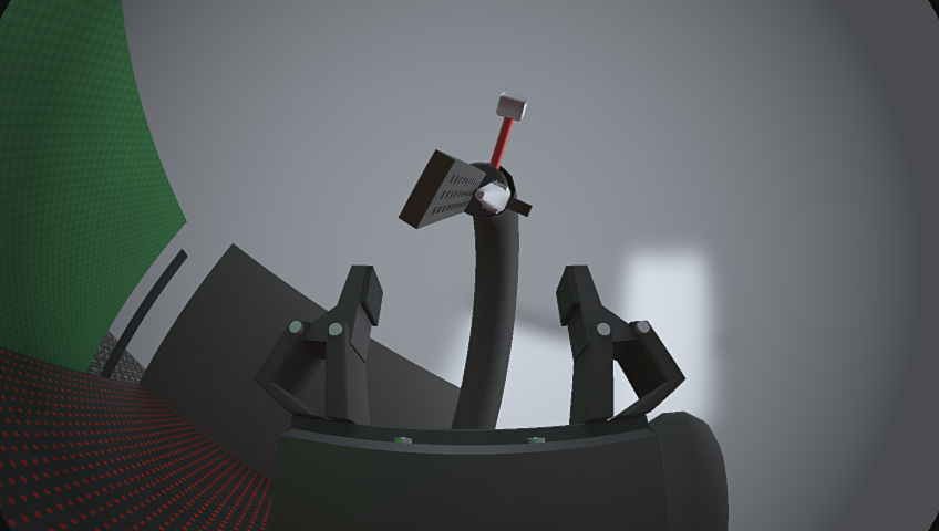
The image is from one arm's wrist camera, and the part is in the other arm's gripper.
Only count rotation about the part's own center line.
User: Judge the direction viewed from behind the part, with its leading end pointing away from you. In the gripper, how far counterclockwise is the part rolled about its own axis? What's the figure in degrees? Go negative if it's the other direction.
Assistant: 9
